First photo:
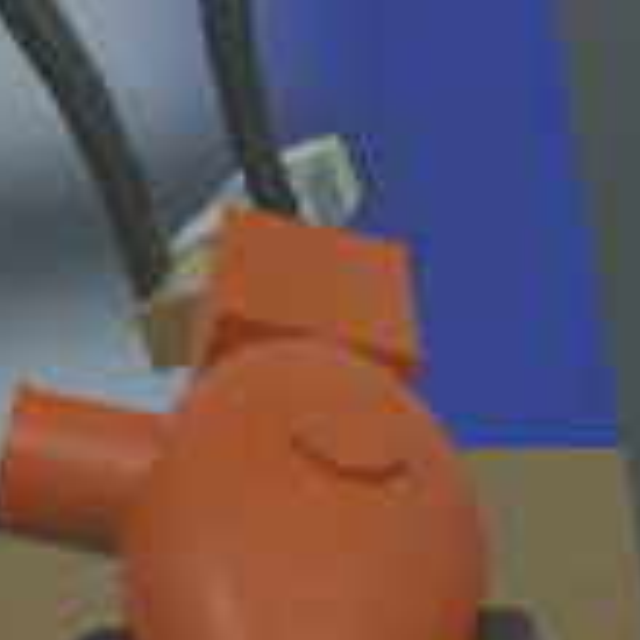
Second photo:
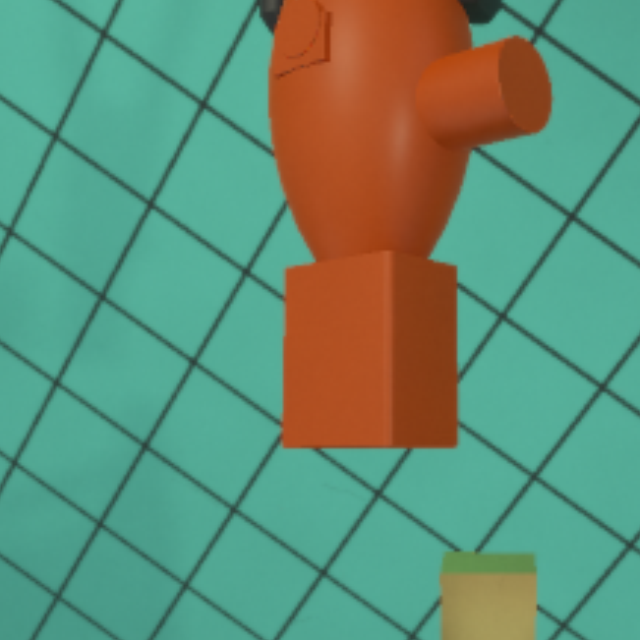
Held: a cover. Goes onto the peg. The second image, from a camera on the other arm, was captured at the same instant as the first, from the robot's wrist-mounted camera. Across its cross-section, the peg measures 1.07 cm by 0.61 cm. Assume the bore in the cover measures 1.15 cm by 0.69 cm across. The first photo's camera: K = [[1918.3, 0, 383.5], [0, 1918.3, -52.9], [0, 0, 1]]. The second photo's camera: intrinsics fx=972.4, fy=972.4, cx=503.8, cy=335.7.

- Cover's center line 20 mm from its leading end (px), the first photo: (302, 401)
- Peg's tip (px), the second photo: (489, 562)
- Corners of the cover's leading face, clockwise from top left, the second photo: (278, 449), (388, 448), (461, 447), (353, 448)

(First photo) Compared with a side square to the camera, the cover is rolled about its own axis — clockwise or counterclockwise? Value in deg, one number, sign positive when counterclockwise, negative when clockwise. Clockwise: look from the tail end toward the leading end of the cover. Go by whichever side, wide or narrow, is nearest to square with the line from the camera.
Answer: -16

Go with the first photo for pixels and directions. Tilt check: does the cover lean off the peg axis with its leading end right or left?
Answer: Left

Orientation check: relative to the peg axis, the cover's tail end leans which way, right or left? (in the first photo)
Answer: Right
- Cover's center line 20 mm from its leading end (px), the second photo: (371, 266)
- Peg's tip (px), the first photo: (198, 326)
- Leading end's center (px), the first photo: (300, 282)

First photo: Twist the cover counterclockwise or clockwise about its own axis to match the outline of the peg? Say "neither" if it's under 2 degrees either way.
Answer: Counterclockwise

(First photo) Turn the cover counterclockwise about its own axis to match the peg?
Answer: Yes
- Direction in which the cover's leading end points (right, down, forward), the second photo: [0.01, 0.99, -0.11]
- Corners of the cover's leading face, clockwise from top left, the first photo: (225, 200), (409, 244), (372, 361), (192, 320)
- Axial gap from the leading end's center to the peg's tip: 14 mm
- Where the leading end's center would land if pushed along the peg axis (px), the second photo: (372, 573)
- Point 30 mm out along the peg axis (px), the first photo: (138, 409)
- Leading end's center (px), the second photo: (369, 448)
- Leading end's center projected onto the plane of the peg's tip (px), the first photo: (316, 252)
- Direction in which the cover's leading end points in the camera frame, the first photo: [-0.05, -0.29, 0.96]

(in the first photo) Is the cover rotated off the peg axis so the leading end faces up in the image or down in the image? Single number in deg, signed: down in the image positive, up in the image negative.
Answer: -15

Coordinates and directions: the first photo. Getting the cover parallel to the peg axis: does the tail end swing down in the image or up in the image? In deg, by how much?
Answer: 15 degrees up

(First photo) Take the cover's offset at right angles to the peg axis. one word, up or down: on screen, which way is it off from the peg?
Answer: up

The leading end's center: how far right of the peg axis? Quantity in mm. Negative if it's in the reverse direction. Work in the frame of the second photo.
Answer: -13

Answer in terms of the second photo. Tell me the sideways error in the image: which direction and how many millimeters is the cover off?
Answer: Left, 13 mm
